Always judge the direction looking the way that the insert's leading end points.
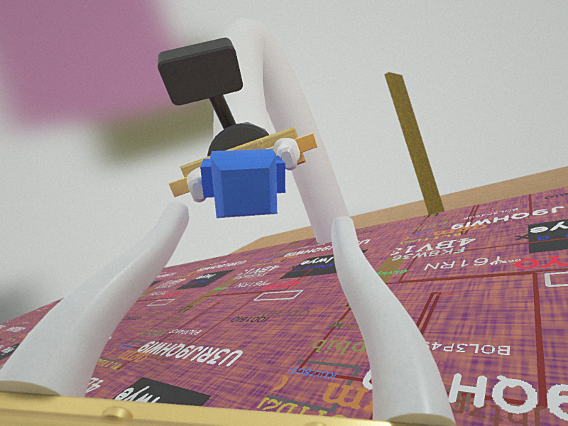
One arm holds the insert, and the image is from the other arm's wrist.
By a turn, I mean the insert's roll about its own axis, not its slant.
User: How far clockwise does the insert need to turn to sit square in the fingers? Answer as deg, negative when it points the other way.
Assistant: +17
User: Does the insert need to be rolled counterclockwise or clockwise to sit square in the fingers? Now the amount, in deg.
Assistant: clockwise, 17°
